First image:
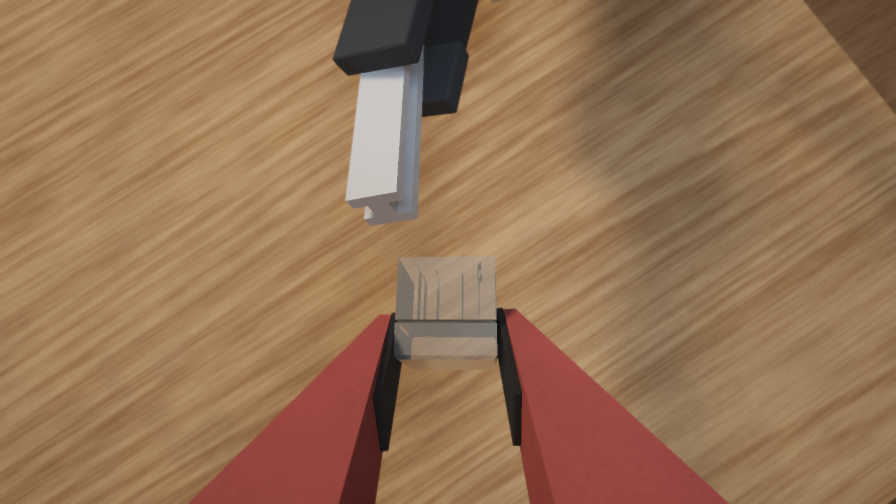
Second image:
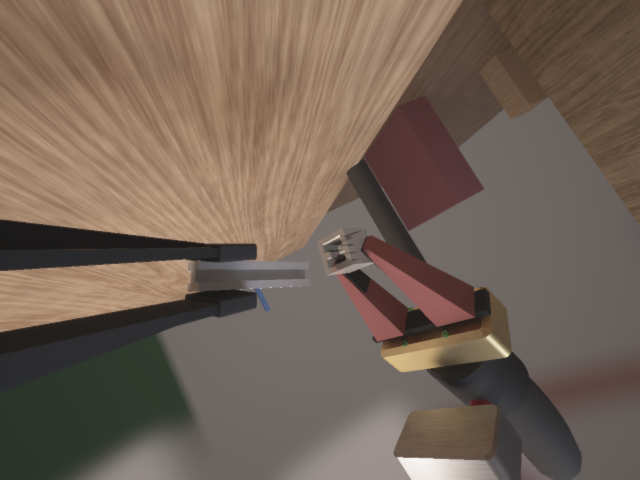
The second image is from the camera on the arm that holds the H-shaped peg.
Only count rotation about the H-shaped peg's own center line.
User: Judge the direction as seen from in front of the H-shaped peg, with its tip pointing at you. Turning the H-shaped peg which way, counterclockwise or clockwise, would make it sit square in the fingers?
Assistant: counterclockwise
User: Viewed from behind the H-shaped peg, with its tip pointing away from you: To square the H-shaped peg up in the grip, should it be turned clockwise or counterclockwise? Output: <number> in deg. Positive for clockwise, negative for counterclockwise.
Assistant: 9
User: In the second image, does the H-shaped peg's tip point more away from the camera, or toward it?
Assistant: away
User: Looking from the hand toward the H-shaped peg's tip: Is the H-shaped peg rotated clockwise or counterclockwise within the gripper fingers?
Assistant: counterclockwise
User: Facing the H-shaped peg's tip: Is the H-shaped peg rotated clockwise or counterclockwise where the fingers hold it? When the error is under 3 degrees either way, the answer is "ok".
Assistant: clockwise
